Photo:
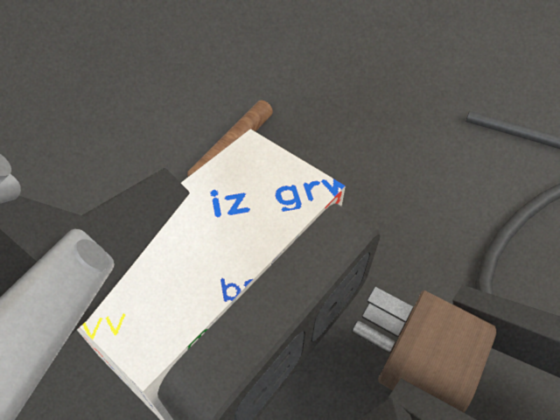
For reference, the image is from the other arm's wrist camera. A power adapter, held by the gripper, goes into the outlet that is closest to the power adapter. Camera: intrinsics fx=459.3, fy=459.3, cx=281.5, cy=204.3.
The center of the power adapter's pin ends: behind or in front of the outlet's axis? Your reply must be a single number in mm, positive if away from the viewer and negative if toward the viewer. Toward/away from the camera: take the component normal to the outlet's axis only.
1.8
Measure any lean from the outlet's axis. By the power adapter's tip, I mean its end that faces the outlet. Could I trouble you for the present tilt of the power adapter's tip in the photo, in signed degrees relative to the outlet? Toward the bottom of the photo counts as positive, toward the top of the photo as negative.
+7°
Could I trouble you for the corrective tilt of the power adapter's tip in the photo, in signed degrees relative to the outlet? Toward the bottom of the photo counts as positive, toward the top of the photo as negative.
-7°
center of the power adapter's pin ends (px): [361, 312]
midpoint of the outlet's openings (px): [340, 298]
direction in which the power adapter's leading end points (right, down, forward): [-0.84, -0.42, 0.33]
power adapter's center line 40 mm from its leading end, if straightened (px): [463, 385]
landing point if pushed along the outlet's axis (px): [341, 298]
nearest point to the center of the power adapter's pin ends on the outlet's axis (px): [360, 312]
